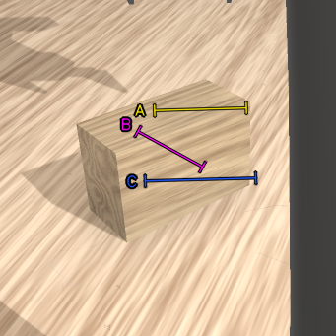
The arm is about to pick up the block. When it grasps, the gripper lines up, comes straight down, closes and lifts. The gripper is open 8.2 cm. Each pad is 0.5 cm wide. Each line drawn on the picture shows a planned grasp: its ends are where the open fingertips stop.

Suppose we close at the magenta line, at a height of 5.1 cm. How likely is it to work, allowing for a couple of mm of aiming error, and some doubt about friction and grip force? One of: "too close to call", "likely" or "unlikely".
likely
